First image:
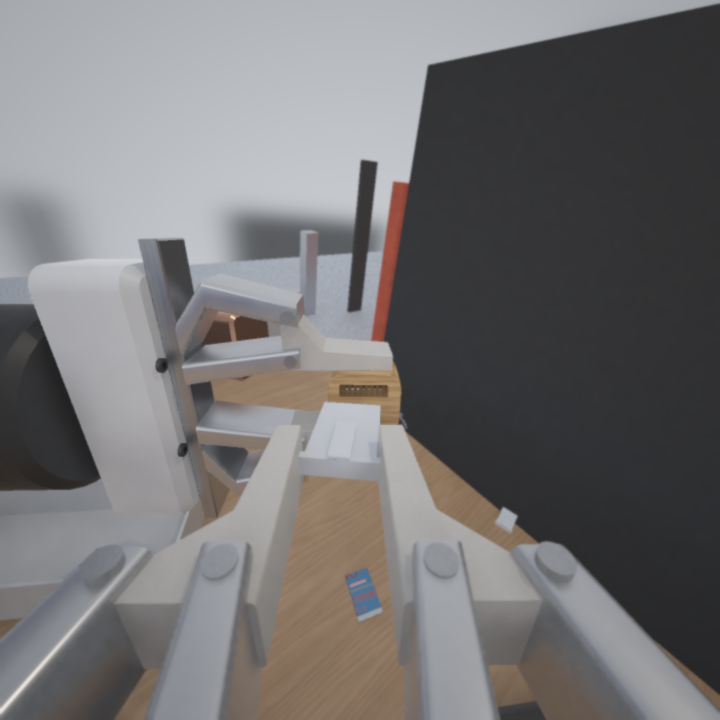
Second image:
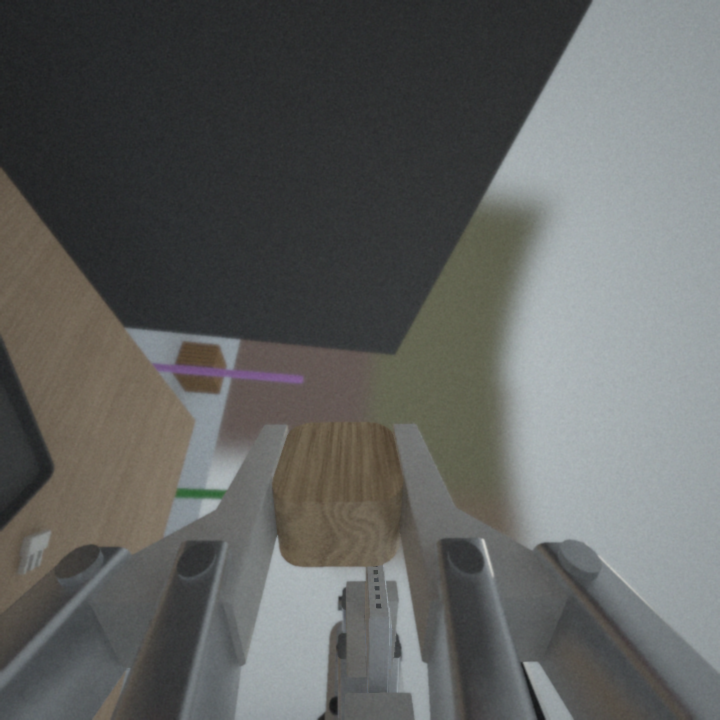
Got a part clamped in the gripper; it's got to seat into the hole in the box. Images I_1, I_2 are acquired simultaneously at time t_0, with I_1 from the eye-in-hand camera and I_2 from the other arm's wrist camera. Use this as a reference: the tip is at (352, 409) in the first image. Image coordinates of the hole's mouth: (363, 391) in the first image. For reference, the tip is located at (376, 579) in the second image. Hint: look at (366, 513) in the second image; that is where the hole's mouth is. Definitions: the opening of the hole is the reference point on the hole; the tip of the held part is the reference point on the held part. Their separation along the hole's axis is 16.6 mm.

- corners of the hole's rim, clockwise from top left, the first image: (338, 384), (388, 385), (388, 397), (339, 396)
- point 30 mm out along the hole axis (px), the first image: (364, 445)
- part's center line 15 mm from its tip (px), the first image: (345, 440)
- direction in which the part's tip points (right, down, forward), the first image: [0.11, -0.37, 0.92]
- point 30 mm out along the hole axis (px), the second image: (364, 602)
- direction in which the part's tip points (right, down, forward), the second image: [-0.01, -0.97, -0.25]
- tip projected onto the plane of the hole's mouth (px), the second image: (378, 526)
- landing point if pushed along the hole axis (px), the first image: (353, 384)
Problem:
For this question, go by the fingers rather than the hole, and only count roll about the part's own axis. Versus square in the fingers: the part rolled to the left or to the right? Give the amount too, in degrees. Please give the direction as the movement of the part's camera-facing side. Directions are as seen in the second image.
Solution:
0 degrees
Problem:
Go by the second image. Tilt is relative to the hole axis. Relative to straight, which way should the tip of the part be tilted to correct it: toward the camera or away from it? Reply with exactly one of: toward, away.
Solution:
toward
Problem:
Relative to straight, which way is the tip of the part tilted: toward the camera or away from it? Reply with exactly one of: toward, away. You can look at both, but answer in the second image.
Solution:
away
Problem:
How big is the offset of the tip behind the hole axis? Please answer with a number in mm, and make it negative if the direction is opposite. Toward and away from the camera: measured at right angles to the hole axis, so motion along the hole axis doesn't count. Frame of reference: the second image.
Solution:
-3.4
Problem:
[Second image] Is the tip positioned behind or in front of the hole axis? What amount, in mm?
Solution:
3.4 mm in front
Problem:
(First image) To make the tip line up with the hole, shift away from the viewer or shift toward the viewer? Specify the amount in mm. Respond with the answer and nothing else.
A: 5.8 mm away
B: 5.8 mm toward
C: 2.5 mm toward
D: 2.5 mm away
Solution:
D
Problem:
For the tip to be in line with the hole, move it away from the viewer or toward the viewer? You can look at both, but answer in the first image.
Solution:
away
